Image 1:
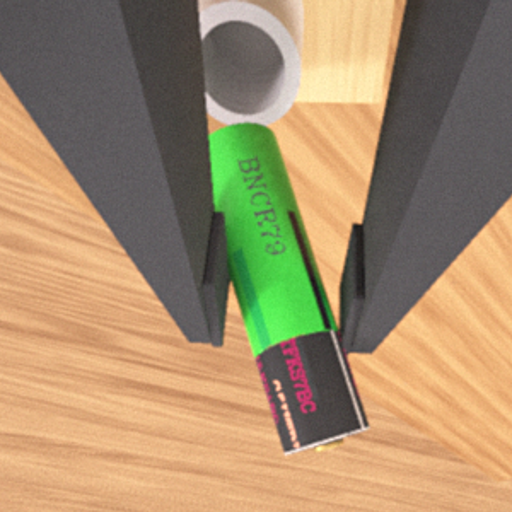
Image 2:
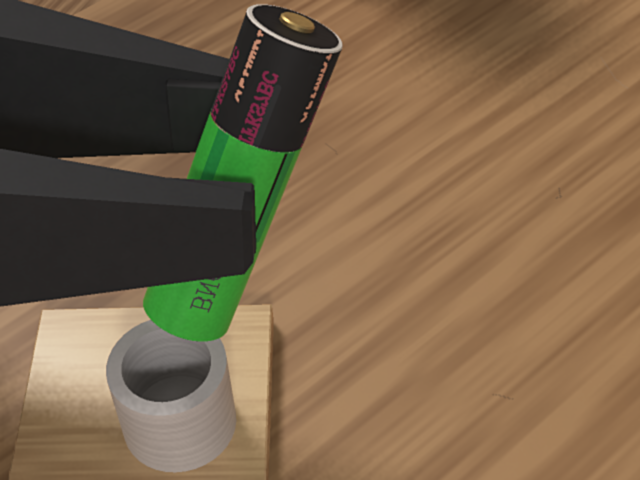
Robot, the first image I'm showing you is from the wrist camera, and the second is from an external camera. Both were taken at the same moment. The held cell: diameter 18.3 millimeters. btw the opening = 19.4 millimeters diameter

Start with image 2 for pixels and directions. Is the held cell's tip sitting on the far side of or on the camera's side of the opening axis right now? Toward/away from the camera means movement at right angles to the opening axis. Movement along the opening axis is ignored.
Camera's side

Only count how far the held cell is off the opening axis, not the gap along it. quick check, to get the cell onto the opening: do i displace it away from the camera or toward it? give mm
away from the camera, 2.1 mm

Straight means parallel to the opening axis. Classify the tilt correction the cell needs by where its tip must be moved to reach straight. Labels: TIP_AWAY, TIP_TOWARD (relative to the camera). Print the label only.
TIP_AWAY

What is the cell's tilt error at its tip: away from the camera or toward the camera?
The tip is off by 14° toward the camera.
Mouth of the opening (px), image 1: (241, 71)
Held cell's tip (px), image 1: (235, 150)
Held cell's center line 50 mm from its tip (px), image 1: (305, 372)
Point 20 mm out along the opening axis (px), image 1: (233, 127)
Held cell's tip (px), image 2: (185, 314)
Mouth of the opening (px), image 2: (166, 364)
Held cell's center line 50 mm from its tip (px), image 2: (267, 99)
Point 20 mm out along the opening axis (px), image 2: (152, 307)
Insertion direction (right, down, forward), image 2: [0.04, 0.66, 0.75]
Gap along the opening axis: 17.8 mm
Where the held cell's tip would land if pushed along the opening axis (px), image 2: (195, 365)
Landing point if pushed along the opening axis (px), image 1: (242, 101)

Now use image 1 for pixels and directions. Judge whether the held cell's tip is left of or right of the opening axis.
Right

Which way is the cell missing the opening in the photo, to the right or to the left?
It's missing it to the right.

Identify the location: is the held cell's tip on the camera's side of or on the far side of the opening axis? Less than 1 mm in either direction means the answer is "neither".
Far side

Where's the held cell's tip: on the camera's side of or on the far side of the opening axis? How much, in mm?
Far side, 6.4 mm
